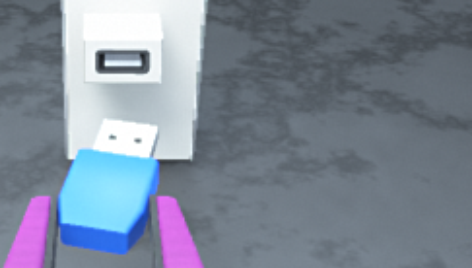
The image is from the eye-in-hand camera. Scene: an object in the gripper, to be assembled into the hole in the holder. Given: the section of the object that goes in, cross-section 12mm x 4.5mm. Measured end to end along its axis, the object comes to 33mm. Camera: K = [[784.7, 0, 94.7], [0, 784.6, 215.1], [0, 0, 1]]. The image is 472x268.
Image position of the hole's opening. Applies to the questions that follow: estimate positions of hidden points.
(122,61)

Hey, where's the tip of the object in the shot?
(130,130)

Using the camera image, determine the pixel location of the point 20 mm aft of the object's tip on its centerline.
(109,192)

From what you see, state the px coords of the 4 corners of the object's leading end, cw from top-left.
(103,118), (158,126), (157,142), (104,135)

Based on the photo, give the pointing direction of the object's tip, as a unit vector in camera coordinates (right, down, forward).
[0.25, -0.69, 0.68]

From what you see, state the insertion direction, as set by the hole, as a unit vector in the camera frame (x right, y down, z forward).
[0.01, -0.58, 0.81]

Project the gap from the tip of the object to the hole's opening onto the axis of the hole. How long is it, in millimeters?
43.0 mm

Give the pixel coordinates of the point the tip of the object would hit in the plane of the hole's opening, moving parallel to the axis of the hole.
(126,49)

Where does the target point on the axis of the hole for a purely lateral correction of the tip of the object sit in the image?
(126,144)

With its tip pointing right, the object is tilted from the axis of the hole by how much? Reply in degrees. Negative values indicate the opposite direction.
14

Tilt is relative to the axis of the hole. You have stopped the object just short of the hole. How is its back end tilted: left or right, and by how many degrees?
Left, 14°

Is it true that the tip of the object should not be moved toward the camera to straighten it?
Yes

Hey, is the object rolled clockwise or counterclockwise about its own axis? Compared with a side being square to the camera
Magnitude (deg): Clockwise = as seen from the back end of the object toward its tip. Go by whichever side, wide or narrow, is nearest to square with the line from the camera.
15° counterclockwise

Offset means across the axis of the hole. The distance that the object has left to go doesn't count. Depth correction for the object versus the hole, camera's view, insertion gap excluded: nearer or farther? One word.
farther
